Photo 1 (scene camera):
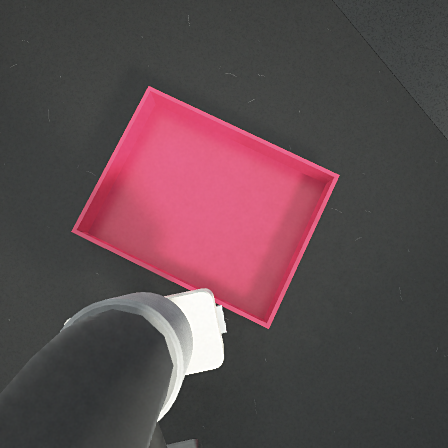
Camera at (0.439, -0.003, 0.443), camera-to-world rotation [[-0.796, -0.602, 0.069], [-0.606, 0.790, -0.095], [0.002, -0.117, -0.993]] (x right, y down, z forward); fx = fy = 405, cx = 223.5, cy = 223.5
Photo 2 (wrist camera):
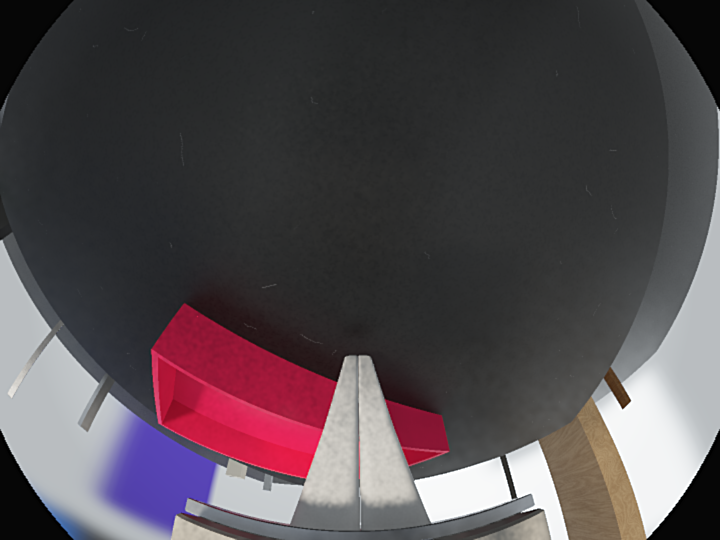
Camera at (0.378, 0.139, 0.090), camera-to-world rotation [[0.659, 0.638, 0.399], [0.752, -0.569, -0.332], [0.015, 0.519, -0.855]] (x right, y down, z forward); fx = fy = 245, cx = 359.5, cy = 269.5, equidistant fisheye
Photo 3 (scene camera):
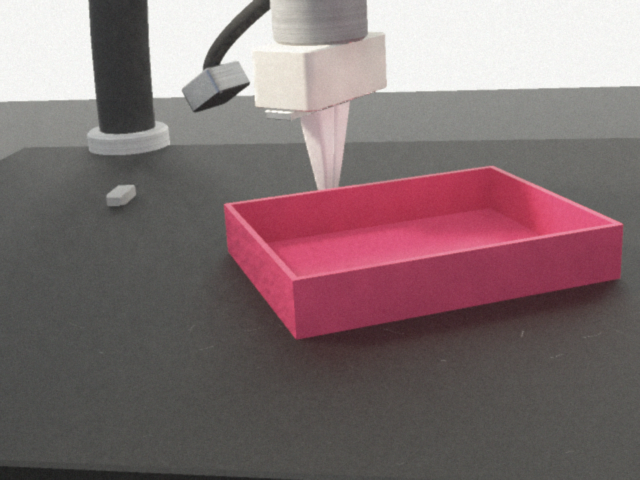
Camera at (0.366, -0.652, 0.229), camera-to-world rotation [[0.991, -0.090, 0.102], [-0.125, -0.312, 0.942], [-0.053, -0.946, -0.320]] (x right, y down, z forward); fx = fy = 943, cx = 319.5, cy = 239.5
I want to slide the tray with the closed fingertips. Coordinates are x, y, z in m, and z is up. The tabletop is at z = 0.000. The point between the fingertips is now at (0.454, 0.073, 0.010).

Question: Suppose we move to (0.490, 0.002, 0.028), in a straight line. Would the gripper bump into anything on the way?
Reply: Yes

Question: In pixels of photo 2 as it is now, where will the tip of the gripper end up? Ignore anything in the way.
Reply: (318, 436)

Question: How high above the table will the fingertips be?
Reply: 0.028 m

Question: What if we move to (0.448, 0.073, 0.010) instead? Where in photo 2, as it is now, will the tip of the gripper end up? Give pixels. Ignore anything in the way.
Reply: (350, 352)

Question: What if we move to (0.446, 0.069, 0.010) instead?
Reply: (342, 354)
